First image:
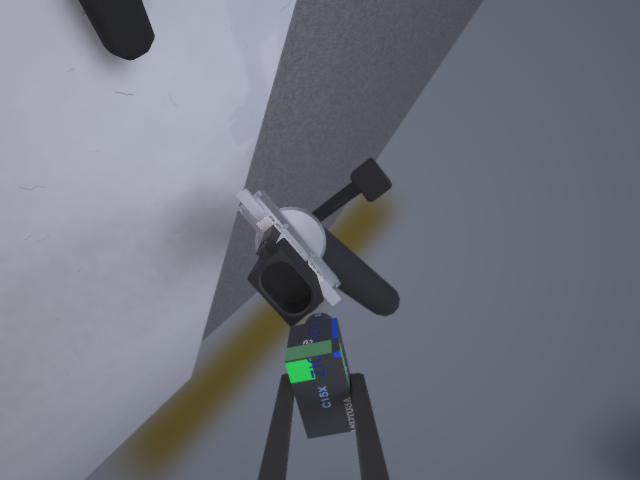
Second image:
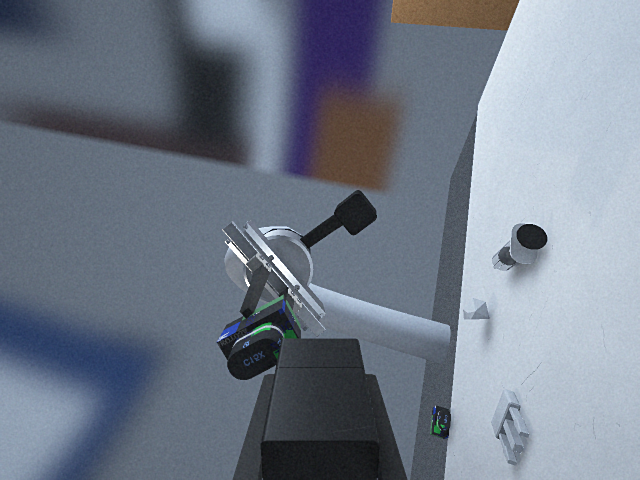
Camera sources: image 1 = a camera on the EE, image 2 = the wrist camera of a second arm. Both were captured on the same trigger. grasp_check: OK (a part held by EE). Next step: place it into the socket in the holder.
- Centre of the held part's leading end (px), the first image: (322, 334)
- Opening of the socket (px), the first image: (286, 289)
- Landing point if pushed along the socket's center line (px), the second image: (253, 362)
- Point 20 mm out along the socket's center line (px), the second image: (319, 333)
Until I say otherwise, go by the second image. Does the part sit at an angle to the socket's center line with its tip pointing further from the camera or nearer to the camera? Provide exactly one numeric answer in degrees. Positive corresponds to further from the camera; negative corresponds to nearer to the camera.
-10
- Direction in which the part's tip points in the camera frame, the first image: [0.00, -0.29, 0.96]
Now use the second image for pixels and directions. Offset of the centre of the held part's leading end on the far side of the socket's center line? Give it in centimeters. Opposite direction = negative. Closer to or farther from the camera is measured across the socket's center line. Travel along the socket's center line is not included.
0.55
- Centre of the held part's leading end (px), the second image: (254, 359)
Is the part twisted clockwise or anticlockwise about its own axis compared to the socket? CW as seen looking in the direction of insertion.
Clockwise
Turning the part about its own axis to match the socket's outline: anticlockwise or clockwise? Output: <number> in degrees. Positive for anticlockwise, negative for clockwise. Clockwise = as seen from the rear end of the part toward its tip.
27
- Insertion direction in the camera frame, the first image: [-0.08, -0.13, 0.99]
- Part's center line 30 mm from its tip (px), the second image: (262, 331)
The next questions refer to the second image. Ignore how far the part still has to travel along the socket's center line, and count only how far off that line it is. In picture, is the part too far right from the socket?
No
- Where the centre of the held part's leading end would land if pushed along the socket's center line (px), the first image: (322, 333)
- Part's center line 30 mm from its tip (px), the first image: (323, 379)
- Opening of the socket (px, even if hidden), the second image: (319, 360)
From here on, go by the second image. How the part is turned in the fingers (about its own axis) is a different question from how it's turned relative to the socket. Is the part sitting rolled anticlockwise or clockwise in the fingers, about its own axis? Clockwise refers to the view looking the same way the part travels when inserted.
Anticlockwise
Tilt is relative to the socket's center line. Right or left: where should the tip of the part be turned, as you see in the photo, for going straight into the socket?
left
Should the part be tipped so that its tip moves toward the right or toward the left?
Its tip should move toward the left.
